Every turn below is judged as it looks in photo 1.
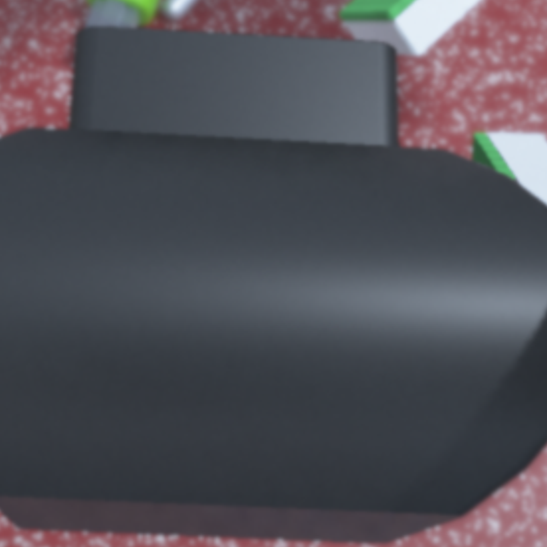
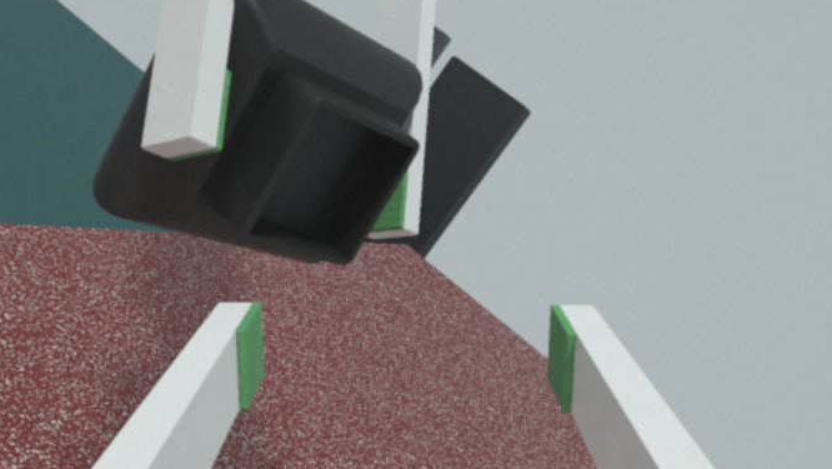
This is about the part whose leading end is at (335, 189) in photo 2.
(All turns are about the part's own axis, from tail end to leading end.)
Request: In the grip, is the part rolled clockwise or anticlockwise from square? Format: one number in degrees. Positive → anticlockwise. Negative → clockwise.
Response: -4

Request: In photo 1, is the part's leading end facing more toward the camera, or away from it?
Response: away
